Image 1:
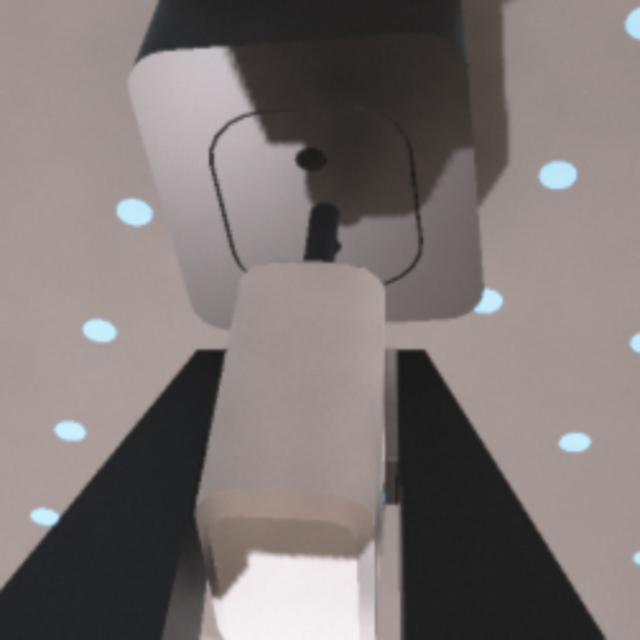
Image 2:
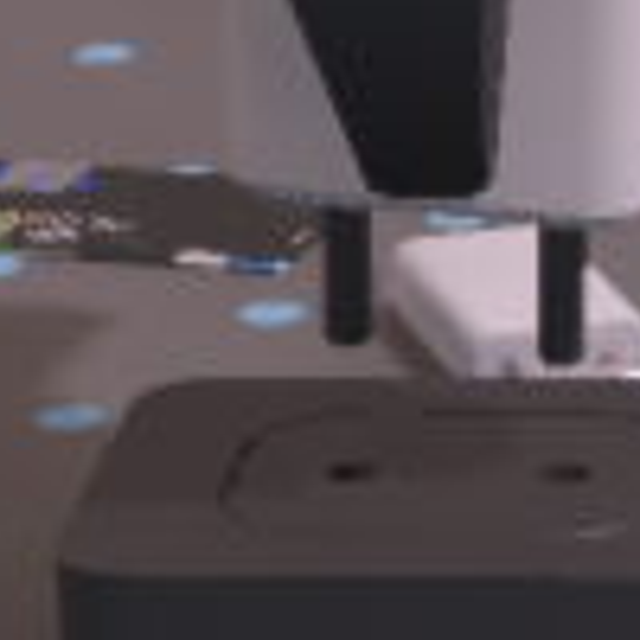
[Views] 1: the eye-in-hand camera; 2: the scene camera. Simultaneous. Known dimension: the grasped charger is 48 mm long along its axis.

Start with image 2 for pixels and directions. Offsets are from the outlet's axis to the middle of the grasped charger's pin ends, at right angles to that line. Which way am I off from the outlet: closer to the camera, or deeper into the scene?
Deeper into the scene.
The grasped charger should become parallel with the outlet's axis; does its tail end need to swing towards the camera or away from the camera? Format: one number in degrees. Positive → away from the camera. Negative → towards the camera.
2.3
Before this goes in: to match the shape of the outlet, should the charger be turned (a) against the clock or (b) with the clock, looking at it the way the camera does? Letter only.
a
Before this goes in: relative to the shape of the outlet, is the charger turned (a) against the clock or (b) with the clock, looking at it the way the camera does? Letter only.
b
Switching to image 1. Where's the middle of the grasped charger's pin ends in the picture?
(327, 253)
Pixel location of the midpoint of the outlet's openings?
(318, 204)
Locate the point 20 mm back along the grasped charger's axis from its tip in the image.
(313, 373)
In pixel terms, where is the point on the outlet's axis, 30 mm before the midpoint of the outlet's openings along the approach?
(302, 365)
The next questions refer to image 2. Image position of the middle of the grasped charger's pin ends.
(454, 350)
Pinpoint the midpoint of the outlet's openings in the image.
(457, 473)
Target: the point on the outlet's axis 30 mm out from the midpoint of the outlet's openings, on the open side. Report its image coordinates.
(440, 141)
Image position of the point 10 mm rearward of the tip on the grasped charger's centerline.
(454, 242)
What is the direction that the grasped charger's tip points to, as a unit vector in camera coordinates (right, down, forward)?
[-0.04, 0.89, 0.45]
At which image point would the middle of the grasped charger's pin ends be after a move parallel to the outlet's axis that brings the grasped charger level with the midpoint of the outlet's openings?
(460, 465)
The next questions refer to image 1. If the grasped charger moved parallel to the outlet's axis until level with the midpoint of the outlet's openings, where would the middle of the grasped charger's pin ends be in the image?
(331, 203)
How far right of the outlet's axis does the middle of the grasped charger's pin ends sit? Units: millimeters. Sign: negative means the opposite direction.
2
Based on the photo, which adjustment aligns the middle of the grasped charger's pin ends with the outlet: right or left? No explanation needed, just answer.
left
